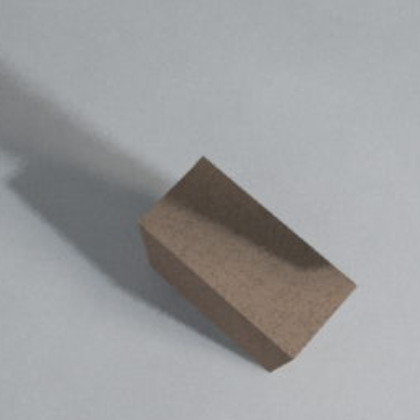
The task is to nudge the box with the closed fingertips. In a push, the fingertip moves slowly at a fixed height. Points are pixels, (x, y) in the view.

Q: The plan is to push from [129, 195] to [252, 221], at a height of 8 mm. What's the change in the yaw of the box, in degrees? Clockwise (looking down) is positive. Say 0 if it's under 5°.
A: 41
